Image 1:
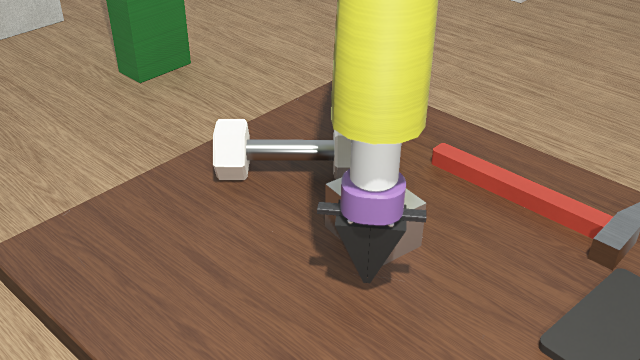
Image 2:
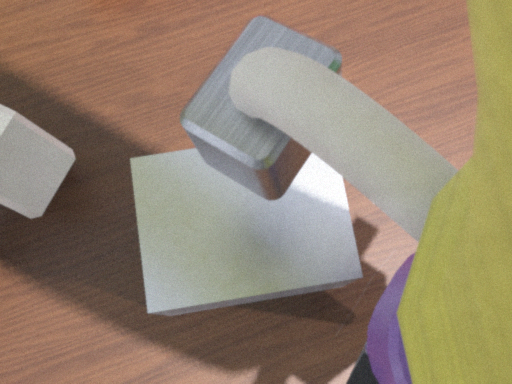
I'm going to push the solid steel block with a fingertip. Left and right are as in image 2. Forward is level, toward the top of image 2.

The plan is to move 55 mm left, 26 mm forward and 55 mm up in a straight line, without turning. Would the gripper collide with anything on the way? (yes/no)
yes
